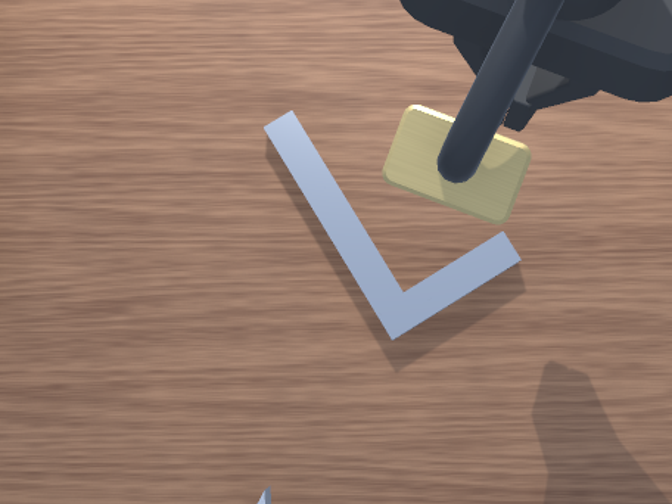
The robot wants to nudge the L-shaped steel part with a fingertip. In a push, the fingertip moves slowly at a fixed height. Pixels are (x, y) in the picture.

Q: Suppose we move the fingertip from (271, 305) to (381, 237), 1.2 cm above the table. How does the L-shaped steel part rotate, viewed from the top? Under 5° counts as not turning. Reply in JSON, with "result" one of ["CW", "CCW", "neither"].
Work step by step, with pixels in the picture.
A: In the picture, it goes mostly right.
The center of mass is at (380, 241).
The push's line passes through the center of mass.
Pushing right, through the center of mass, slides it with almost no turn.
Answer: {"result": "neither"}
